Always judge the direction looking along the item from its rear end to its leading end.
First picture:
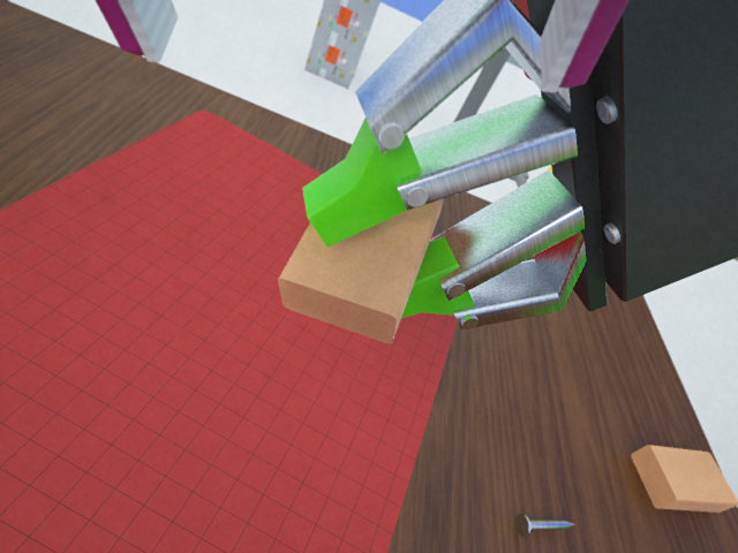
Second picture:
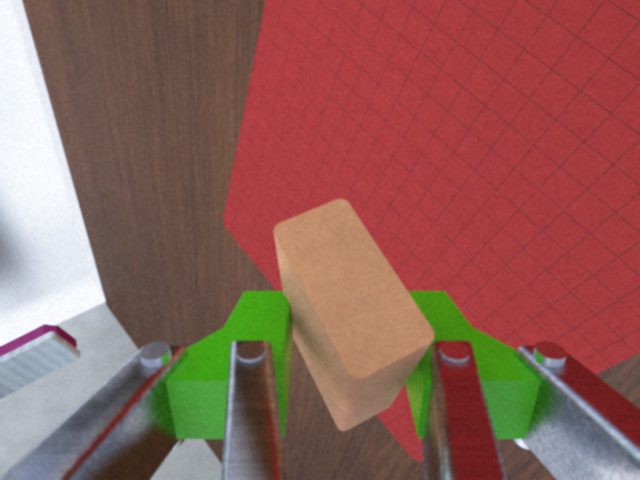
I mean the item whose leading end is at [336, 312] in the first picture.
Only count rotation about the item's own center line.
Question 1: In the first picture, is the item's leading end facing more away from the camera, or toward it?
Toward
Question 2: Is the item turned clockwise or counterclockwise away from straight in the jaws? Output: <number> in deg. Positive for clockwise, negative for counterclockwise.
-27
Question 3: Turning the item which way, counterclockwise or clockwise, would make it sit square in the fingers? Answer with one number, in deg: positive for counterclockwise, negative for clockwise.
-27
